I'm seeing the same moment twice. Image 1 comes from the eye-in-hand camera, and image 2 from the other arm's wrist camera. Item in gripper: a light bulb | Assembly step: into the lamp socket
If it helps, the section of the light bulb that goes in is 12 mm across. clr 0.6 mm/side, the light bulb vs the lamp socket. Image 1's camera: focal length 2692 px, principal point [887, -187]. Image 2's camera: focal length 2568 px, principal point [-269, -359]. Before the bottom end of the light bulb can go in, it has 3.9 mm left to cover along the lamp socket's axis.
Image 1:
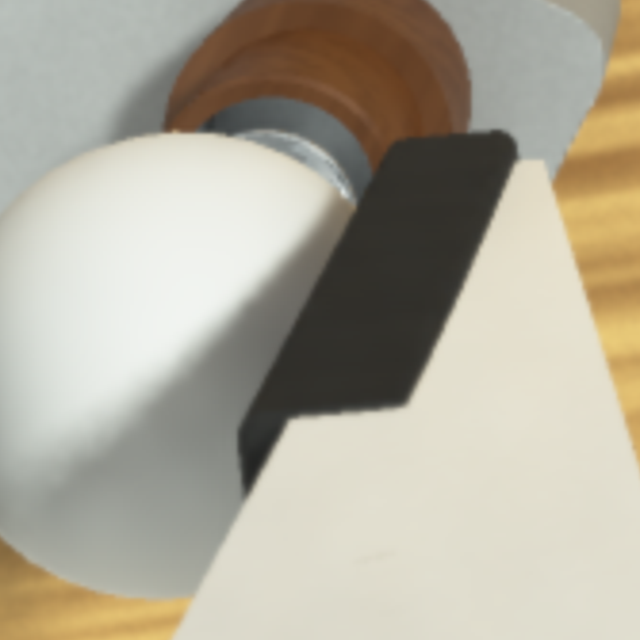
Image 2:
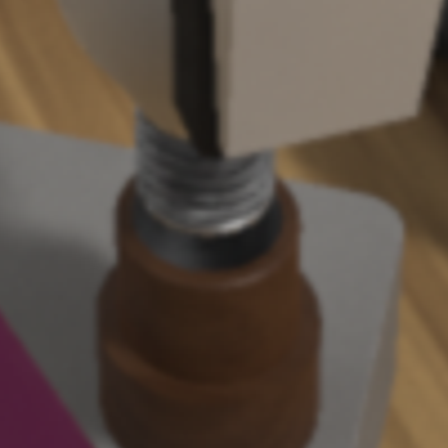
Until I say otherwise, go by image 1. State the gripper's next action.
It's lined up and straight, so push it straight in.
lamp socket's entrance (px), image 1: [274, 194]
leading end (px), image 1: [267, 215]
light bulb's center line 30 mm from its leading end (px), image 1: [163, 383]
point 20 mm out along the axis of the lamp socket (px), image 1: [210, 294]
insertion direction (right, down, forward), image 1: [-0.04, -0.15, 0.99]
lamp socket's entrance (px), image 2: [207, 214]
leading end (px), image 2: [205, 186]
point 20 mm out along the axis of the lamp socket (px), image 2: [205, 47]
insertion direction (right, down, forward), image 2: [0.11, 0.82, 0.56]
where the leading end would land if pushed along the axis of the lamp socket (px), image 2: [205, 217]
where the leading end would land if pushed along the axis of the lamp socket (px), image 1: [278, 197]
